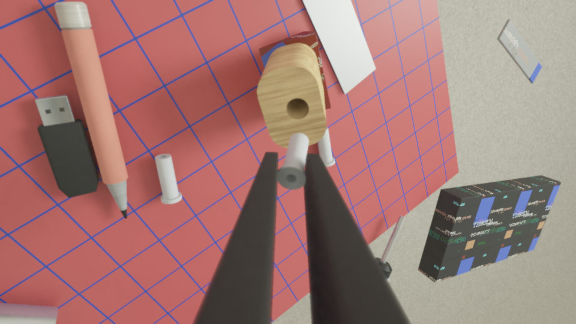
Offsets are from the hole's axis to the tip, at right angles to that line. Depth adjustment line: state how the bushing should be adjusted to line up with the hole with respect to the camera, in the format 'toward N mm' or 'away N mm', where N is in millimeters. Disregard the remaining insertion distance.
toward 7 mm
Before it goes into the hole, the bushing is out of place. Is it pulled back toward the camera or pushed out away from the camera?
Pushed out
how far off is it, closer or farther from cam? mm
farther, 7 mm
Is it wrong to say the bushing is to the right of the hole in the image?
No
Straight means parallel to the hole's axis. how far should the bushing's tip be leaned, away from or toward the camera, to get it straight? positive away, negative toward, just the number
+6°
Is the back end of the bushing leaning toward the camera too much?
No
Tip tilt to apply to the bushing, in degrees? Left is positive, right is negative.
+4°
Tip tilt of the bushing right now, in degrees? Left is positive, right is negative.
-4°
